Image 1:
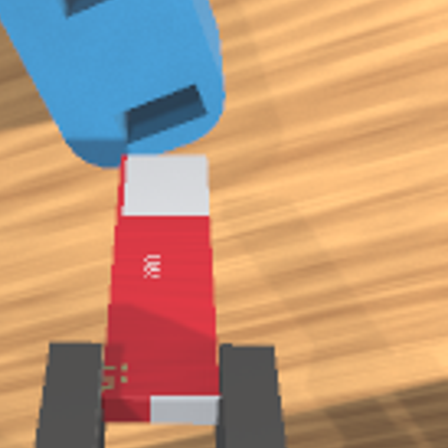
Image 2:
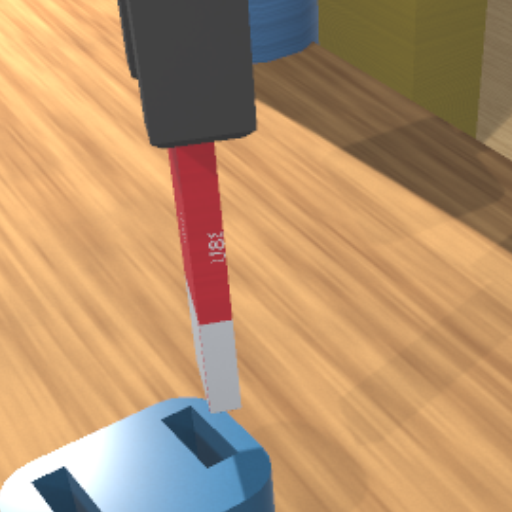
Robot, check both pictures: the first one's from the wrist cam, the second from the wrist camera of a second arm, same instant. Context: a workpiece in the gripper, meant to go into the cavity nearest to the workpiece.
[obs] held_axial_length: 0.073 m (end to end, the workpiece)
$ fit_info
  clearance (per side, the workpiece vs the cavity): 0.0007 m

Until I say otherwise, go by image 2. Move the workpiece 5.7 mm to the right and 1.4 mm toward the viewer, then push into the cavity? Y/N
No. That move goes the wrong way. Twist the workpiece 22° anticlockwise, as seen from its tail end. Shift the workpiece 5.7 mm to the left and 1.4 mm toward the viewer. Then push it straight in.
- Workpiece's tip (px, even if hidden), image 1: (163, 167)
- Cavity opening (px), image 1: (160, 115)
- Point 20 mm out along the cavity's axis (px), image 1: (159, 162)
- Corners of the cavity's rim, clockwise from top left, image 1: (112, 115), (195, 83), (207, 114), (126, 145)
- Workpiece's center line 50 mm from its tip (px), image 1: (161, 317)
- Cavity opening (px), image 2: (198, 435)
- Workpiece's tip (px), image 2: (218, 385)
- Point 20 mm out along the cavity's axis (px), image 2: (188, 365)
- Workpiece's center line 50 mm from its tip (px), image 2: (193, 173)
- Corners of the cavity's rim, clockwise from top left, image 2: (160, 419), (190, 405), (238, 452), (207, 468)
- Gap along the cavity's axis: 12.5 mm
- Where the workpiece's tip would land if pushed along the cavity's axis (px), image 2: (223, 428)
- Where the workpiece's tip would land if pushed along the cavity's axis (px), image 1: (163, 138)
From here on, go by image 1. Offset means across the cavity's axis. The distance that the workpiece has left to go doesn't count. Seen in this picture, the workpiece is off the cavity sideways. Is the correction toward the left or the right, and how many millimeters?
Toward the left, 1.0 mm
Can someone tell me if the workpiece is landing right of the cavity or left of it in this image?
It's landing right of it.
